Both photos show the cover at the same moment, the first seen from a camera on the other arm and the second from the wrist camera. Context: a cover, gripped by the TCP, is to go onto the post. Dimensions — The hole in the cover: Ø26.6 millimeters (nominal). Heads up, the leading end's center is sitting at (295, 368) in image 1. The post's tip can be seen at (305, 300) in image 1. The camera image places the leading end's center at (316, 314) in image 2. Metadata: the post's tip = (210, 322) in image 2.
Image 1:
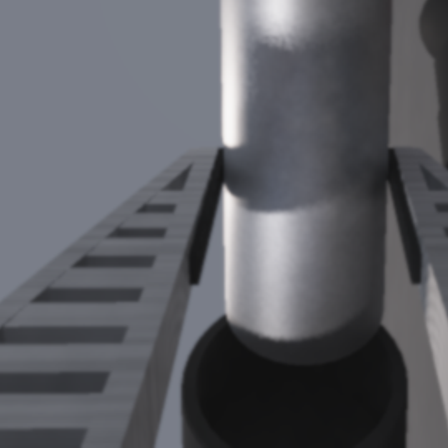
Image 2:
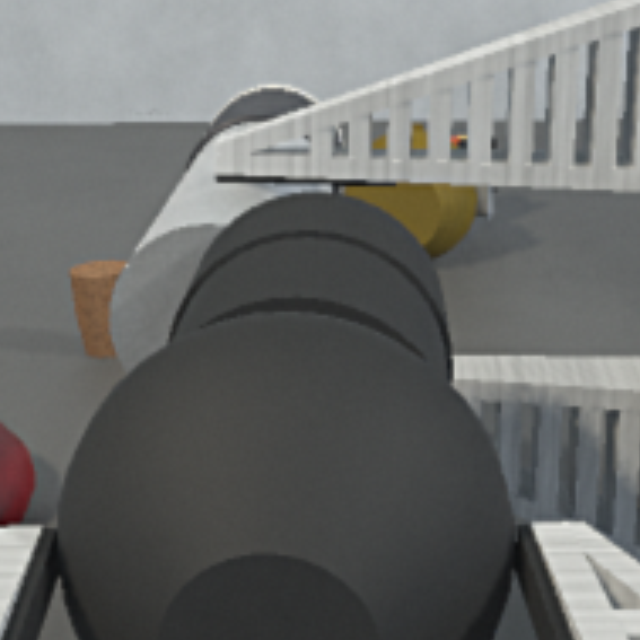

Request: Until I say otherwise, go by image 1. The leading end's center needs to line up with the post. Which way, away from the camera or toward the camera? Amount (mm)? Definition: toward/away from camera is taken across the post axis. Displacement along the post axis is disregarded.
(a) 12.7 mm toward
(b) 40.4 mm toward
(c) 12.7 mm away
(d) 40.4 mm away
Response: c
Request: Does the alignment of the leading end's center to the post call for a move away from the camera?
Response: yes
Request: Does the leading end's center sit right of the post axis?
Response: no
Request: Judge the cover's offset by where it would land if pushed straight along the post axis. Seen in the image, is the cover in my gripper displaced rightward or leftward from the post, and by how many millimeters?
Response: Leftward, 1.4 mm
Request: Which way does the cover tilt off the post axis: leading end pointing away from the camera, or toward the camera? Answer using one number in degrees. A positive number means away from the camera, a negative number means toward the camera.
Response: 0
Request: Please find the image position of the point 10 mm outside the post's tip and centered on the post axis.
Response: (305, 357)
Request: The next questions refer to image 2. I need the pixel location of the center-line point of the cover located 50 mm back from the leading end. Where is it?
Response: (286, 527)
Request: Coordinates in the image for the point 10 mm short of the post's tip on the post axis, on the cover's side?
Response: (198, 353)
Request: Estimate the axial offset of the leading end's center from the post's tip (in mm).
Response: 0.2 mm
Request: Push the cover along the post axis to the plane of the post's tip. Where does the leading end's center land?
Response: (316, 314)
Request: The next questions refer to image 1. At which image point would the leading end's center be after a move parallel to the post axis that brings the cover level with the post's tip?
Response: (295, 367)
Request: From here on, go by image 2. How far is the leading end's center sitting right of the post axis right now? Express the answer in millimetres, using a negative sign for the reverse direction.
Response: 12.0
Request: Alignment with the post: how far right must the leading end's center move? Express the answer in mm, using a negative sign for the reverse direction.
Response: -12.0
